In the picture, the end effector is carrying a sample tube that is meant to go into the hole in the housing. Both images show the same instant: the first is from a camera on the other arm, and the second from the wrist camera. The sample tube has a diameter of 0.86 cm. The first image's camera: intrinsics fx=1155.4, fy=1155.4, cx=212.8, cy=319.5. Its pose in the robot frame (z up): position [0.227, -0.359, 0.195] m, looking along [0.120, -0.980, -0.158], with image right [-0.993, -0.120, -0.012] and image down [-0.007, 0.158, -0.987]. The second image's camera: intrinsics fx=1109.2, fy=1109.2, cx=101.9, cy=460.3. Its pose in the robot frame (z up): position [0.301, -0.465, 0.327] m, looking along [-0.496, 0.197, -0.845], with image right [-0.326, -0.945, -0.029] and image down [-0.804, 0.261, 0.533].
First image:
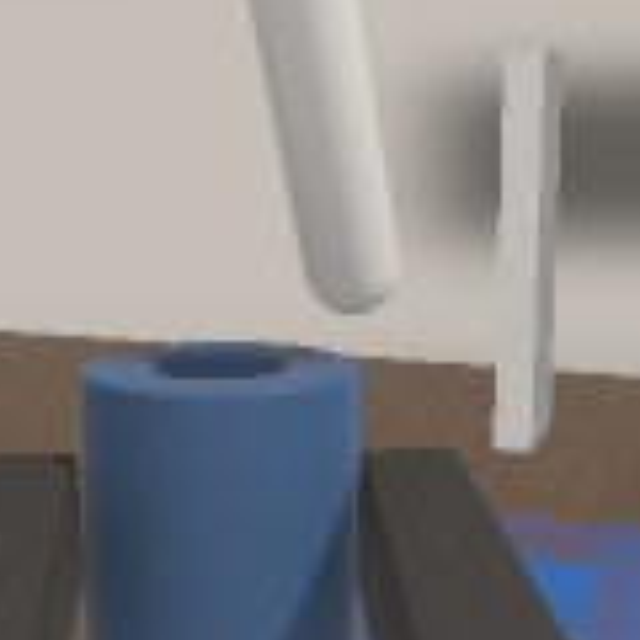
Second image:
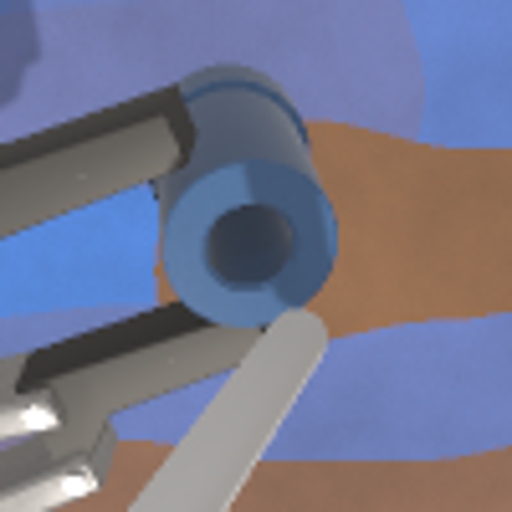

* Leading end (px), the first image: [359, 308]
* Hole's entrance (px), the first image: [217, 363]
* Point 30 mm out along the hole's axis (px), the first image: [213, 25]
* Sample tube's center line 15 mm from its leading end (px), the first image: [331, 158]
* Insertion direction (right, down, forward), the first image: [0.01, 0.99, 0.15]
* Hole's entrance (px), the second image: [249, 247]
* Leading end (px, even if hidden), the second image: [304, 329]
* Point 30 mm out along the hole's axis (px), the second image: [272, 338]
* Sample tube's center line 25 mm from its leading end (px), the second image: [256, 397]
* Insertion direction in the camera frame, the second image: [0.02, -0.53, 0.85]
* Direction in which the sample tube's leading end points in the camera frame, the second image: [0.39, -0.45, 0.81]
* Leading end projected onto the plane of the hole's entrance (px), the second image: [300, 316]
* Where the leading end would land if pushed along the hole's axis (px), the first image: [358, 356]
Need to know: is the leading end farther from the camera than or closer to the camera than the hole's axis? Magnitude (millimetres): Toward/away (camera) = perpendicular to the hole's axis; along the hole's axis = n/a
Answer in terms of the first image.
3.6 mm farther
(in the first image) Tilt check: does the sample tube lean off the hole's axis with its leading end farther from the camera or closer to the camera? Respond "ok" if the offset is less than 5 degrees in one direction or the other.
Farther
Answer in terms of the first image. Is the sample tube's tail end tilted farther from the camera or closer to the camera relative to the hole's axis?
Closer
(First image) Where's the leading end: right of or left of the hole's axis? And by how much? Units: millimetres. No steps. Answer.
13.0 mm right
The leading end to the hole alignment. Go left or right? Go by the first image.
Left
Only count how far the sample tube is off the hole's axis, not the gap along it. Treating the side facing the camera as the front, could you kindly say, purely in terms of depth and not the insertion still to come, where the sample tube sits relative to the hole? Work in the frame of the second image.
Behind it
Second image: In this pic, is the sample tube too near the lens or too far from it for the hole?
Too far
